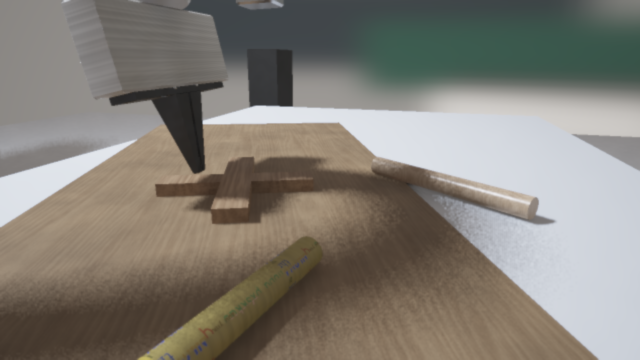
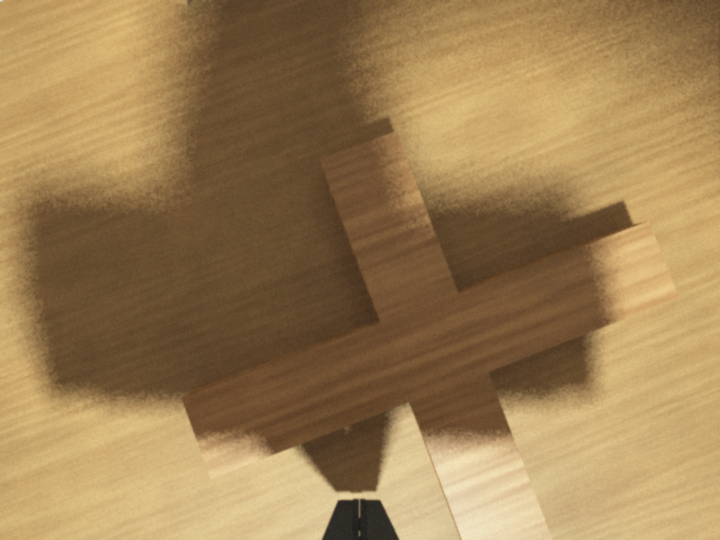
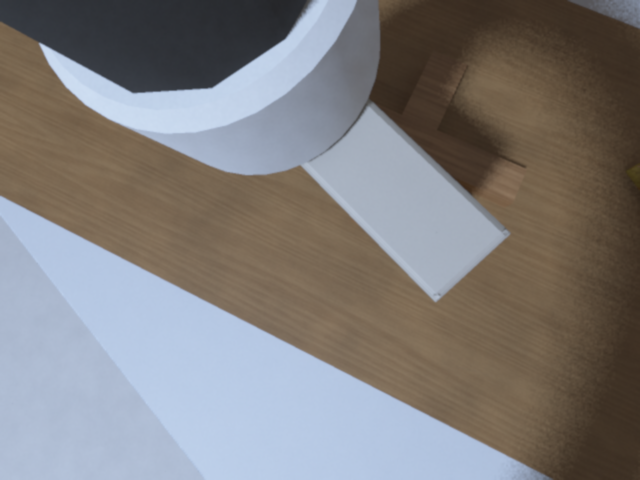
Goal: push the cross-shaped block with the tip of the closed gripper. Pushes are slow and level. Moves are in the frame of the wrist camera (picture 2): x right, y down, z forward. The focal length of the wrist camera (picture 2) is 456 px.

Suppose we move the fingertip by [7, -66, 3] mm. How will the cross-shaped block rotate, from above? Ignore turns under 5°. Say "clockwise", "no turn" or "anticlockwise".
clockwise
